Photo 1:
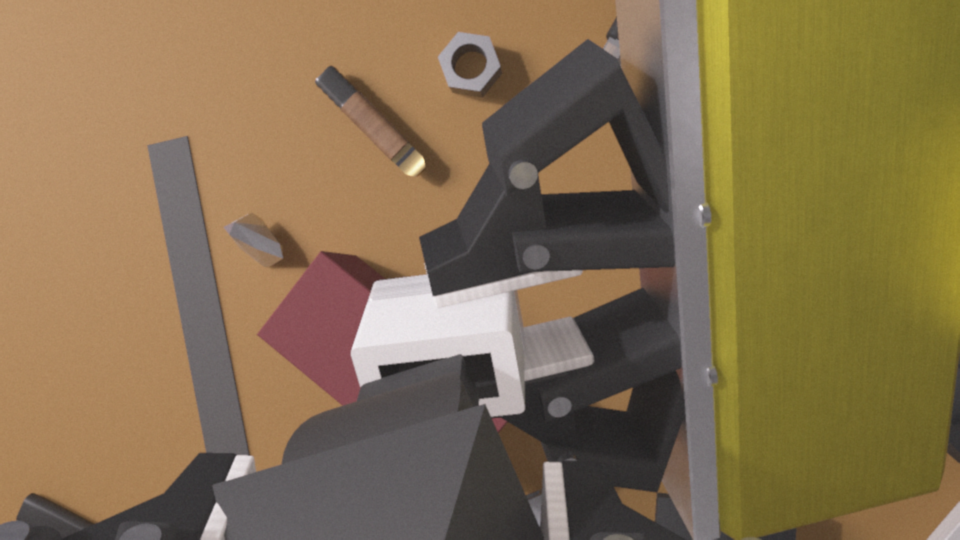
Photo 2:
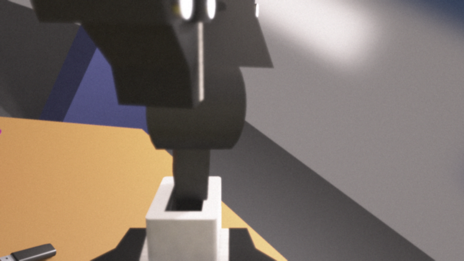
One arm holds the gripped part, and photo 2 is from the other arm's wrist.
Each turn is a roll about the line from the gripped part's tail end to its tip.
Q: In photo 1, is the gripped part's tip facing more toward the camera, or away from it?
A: away
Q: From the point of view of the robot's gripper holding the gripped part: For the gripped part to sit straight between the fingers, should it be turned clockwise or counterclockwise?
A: clockwise
